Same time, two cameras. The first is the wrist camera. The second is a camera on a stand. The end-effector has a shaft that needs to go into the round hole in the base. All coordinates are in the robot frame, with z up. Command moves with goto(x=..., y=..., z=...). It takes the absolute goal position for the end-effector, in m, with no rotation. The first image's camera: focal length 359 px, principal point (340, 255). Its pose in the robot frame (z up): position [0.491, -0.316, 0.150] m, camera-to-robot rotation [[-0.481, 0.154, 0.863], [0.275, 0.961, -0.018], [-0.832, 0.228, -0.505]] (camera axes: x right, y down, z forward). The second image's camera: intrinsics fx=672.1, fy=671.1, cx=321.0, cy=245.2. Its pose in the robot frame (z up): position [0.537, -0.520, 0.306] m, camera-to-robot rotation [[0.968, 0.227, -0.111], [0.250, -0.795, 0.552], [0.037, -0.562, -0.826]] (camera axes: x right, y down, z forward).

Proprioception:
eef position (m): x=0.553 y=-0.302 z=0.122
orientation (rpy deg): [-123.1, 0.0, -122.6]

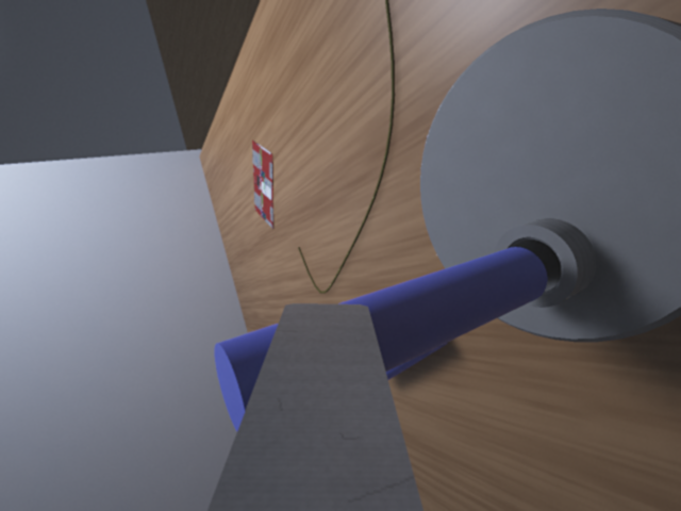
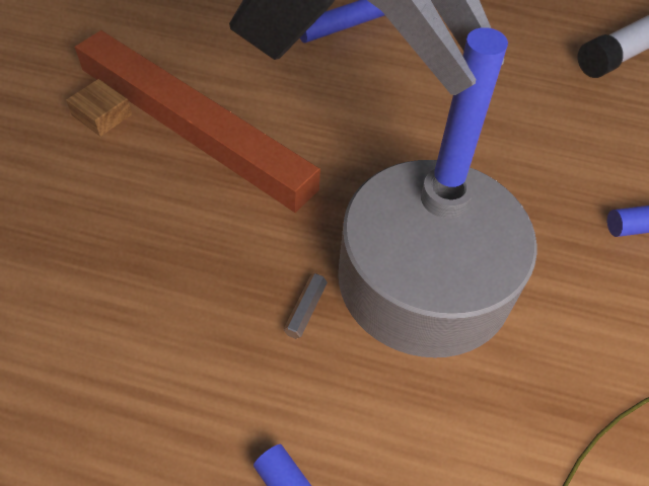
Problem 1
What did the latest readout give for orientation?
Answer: [-123.1, 0.0, -122.6]
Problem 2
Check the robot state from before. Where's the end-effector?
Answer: x=0.553 y=-0.302 z=0.122
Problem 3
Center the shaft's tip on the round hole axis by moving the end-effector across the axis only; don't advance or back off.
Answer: goto(x=0.554, y=-0.302, z=0.122)
